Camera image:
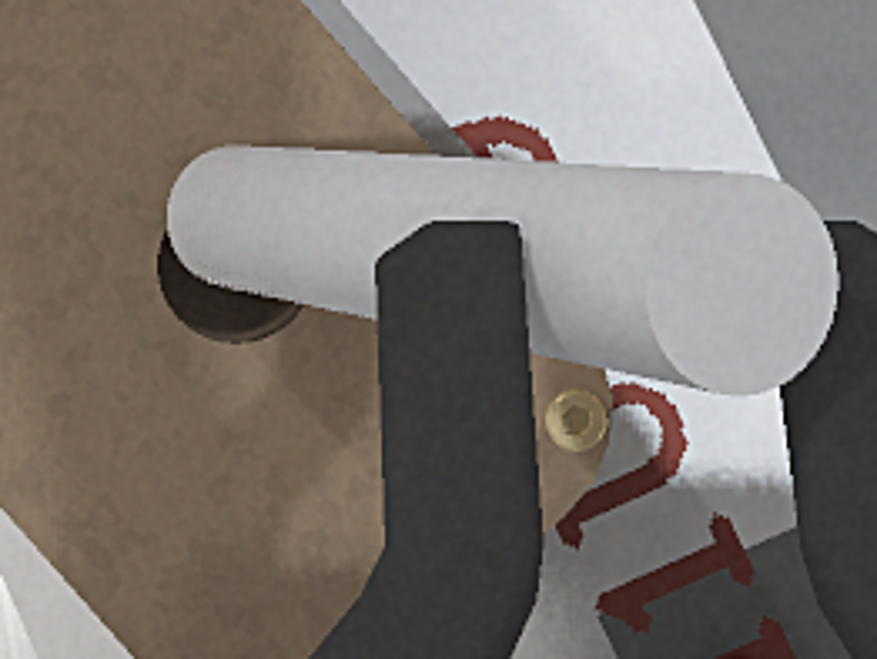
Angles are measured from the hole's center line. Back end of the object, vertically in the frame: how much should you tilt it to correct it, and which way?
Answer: 2°, down
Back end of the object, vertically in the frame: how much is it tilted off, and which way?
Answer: 2°, up
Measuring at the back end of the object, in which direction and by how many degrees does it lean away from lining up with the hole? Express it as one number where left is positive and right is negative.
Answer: -22°
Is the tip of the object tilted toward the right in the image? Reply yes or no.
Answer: no
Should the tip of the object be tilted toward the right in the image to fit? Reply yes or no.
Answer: yes
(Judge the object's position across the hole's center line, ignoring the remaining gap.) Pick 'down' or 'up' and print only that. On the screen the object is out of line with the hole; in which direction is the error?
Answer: up
